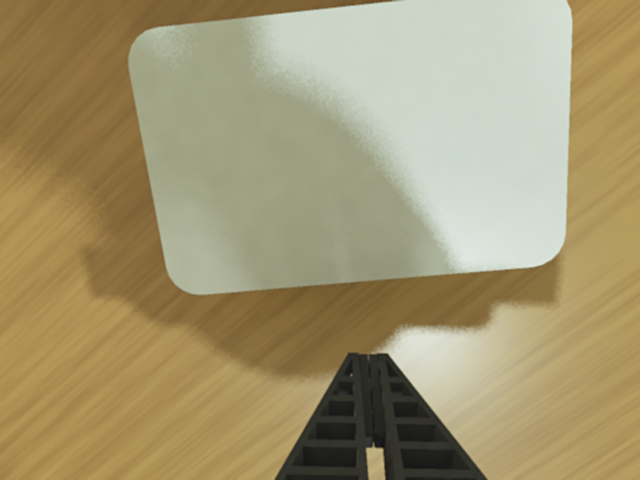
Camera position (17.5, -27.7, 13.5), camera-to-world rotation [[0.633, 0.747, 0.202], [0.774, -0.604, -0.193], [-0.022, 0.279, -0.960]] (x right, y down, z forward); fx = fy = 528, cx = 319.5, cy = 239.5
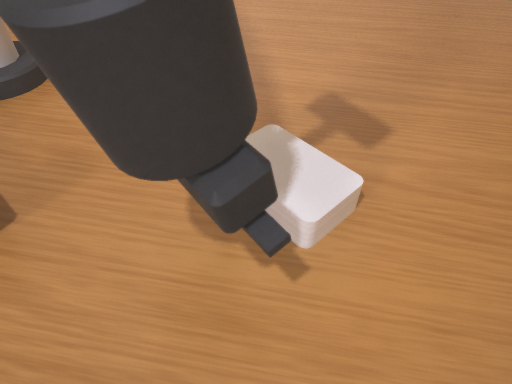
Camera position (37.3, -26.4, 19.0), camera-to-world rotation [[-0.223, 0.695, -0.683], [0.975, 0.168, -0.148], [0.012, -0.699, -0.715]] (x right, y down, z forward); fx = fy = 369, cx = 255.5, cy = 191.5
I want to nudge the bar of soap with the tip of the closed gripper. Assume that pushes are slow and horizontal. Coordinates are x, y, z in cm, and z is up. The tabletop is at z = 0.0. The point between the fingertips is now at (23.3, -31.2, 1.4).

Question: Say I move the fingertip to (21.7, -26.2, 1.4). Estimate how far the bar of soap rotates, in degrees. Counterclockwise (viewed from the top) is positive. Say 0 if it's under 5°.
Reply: 20
